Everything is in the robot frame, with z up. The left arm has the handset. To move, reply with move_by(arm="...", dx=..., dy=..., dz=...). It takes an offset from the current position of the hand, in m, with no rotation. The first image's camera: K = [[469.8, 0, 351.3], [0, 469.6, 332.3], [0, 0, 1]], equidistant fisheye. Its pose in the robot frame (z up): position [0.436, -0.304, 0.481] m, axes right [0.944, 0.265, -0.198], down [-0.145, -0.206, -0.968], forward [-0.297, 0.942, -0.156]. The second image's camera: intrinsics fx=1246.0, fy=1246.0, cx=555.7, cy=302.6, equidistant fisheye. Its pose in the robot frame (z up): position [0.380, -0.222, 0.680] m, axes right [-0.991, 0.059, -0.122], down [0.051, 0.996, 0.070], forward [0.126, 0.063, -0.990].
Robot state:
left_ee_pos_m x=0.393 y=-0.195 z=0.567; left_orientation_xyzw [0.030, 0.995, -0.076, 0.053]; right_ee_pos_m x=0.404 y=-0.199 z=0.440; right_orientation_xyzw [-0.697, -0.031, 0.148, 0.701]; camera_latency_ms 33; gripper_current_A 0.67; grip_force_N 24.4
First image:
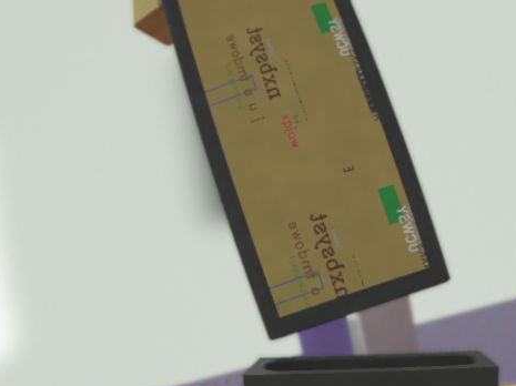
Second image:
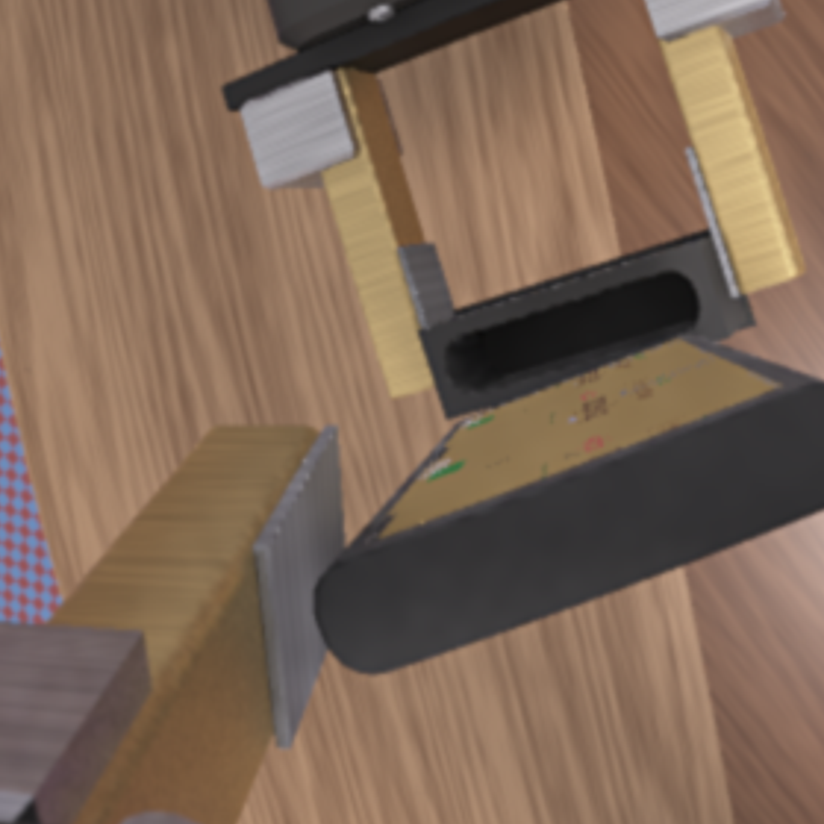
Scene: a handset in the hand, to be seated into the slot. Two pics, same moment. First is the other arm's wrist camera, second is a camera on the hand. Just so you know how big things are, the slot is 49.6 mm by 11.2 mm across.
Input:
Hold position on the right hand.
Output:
move_by(arm="right", dx=0.000, dy=0.000, dz=0.000)
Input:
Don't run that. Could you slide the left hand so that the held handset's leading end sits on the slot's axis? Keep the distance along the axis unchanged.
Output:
move_by(arm="left", dx=0.005, dy=-0.011, dz=0.000)
